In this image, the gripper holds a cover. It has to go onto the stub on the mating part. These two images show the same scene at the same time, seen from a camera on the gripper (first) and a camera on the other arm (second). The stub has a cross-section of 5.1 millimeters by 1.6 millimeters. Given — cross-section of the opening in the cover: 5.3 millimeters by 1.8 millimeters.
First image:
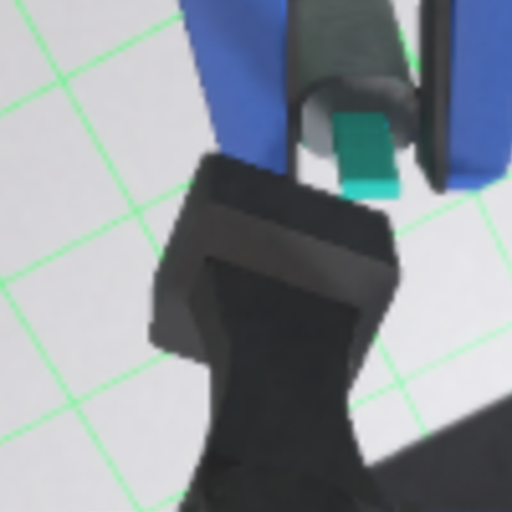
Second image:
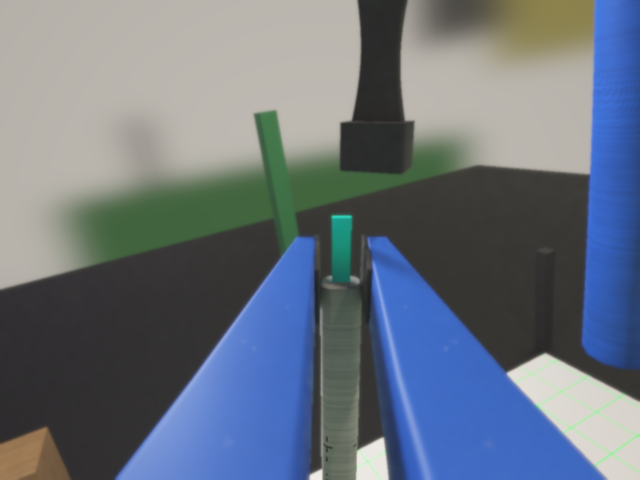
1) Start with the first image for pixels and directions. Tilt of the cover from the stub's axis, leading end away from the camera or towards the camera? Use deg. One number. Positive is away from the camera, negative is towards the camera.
0

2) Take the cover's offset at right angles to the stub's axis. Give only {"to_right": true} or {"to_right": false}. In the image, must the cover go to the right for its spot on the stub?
{"to_right": true}

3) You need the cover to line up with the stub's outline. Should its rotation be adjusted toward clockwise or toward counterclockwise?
It should be adjusted toward counterclockwise.

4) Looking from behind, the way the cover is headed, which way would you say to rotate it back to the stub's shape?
Counterclockwise.

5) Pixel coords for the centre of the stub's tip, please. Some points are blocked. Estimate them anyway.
[371, 191]

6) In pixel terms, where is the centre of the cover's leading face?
[270, 249]

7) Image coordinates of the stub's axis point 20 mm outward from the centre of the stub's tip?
[388, 283]

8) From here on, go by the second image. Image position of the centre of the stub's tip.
[341, 216]

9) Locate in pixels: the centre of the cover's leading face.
[376, 169]

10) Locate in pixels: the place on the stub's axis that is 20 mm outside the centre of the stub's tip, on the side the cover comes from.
[342, 138]

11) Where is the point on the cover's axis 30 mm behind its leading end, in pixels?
[381, 38]

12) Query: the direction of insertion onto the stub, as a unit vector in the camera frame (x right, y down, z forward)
[0.01, 0.95, 0.32]

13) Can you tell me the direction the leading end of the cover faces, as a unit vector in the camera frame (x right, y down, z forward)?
[0.01, 0.95, 0.32]

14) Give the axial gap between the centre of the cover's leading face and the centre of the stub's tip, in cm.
1.24 cm

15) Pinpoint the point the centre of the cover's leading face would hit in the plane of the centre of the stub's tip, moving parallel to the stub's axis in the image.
[374, 216]

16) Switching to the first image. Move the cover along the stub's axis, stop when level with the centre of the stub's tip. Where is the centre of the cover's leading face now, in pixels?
[267, 194]

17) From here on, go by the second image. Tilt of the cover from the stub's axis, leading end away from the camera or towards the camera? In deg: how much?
0 degrees

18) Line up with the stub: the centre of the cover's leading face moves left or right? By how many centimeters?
Left, 0.86 cm

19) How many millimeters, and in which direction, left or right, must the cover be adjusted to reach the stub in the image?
8.6 mm, left
